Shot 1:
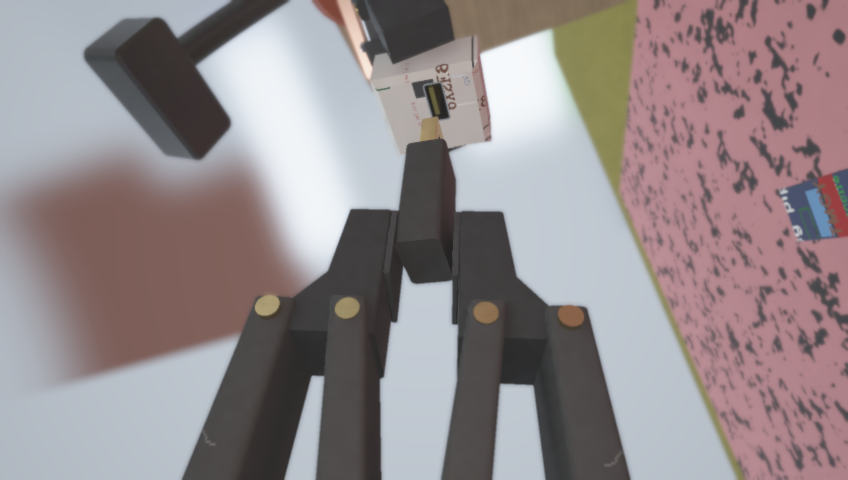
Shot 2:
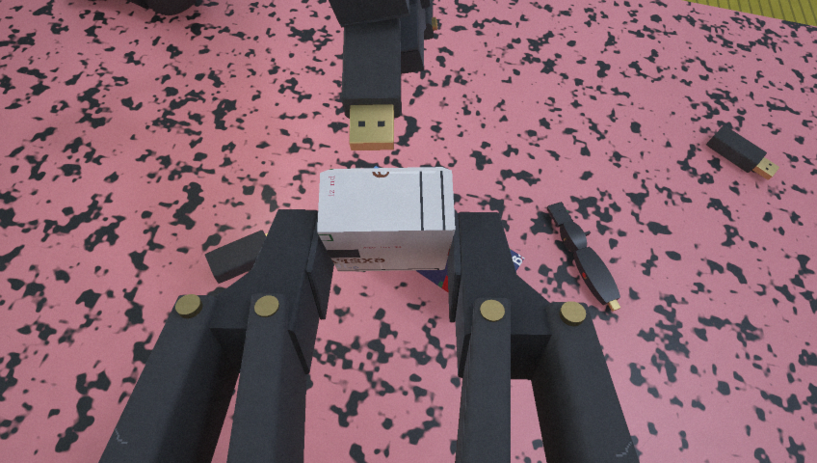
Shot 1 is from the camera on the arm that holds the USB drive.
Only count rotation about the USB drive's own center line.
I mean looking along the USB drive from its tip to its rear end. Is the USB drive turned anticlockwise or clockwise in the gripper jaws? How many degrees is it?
clockwise, 12 degrees
